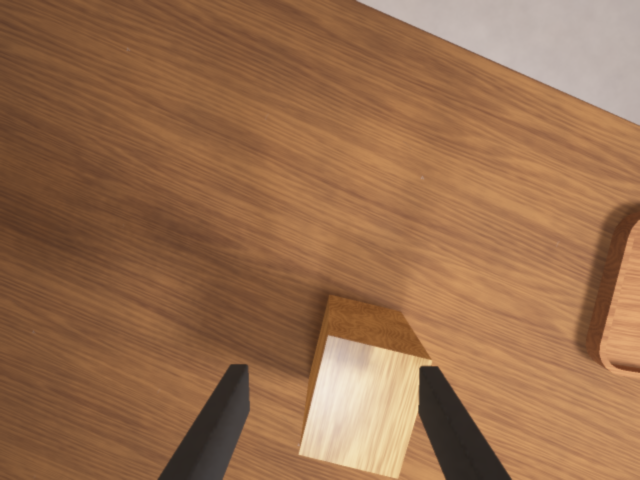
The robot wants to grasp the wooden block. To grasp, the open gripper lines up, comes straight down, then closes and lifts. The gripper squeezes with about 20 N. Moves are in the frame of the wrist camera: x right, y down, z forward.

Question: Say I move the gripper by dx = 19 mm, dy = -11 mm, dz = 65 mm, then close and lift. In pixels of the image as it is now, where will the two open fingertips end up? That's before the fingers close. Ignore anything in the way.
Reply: (301, 323) and (416, 323)

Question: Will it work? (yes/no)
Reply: yes
